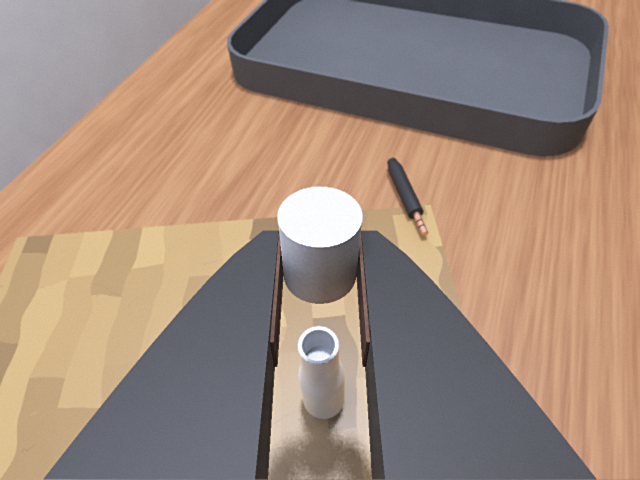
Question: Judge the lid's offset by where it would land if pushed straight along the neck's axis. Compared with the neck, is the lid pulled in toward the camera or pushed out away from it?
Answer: Pulled in
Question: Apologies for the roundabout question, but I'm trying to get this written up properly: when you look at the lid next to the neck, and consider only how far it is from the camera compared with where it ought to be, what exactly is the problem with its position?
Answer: It's too close to the camera
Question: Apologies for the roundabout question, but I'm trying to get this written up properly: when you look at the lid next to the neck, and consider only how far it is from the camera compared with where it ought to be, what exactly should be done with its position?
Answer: Move it farther from the camera
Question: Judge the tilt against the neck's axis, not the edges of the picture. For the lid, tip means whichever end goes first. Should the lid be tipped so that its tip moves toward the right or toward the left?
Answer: Its tip should move toward the right.
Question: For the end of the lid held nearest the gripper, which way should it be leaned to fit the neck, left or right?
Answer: left
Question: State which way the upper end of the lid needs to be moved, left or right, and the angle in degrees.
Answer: Left, 3 degrees
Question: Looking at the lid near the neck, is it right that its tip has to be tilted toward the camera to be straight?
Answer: No
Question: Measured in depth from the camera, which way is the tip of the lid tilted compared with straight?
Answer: Toward the camera
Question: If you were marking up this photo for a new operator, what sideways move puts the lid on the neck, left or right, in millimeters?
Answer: Left, 2.1 mm
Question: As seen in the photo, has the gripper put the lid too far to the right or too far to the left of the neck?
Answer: It has put it too far to the right.
